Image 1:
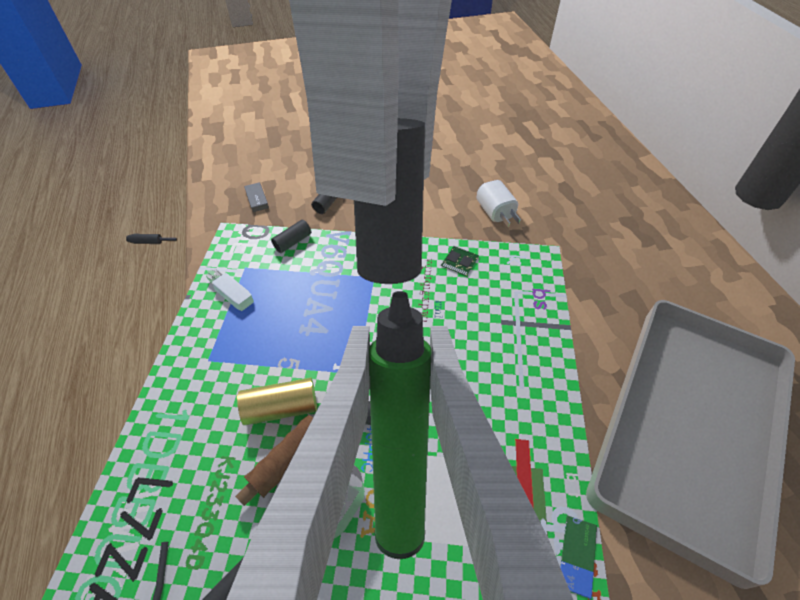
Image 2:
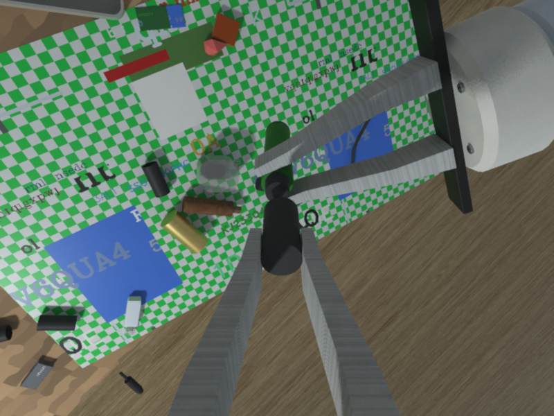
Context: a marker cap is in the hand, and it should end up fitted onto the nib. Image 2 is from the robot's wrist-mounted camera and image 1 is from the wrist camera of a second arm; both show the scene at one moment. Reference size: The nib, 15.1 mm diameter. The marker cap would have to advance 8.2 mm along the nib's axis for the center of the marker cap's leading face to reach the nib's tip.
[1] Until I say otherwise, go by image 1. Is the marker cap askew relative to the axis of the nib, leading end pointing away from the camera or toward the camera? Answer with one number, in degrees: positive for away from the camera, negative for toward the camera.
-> 0
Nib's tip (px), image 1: [400, 294]
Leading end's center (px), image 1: [389, 270]
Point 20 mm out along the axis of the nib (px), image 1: [400, 229]
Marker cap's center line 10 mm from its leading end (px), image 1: [388, 236]
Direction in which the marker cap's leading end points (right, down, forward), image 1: [0.00, 0.88, 0.48]
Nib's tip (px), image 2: [277, 199]
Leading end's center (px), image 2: [281, 211]
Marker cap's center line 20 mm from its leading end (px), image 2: [281, 233]
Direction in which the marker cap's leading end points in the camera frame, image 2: [0.00, -0.53, 0.85]
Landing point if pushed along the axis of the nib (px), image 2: [280, 203]
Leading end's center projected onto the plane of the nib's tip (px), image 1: [389, 295]

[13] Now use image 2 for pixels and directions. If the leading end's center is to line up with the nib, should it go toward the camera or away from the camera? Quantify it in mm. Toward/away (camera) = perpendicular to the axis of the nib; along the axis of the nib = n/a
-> Toward, 2 mm
